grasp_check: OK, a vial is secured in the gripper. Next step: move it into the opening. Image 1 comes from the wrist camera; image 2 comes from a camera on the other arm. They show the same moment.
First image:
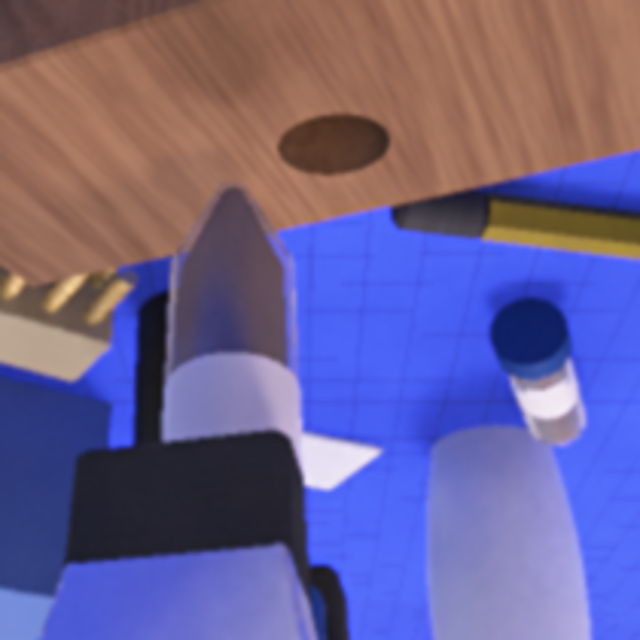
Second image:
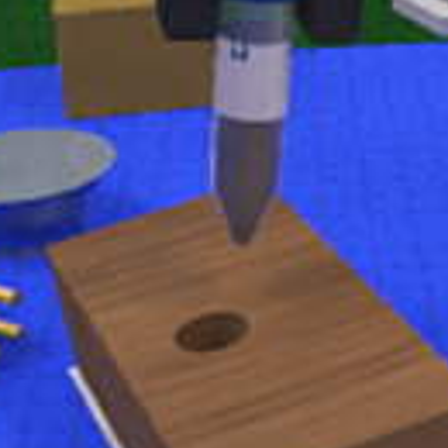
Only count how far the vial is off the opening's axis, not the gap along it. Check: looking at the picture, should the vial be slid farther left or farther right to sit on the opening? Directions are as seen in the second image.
Farther left
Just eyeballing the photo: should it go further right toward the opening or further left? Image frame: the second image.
It should go further left.
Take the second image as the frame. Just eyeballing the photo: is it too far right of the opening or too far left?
It's too far right.
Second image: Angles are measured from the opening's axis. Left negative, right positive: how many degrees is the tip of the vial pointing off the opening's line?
-14°
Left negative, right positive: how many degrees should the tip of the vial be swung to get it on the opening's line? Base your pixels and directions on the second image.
14°
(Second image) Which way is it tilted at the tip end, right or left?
left
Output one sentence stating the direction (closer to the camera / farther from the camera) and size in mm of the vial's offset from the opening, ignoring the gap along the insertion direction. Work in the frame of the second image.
The vial is 10 mm farther from the camera.
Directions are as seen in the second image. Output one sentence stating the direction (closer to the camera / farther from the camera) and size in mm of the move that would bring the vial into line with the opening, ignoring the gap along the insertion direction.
Move it 10 mm closer to the camera.
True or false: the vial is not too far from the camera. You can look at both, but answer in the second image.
False
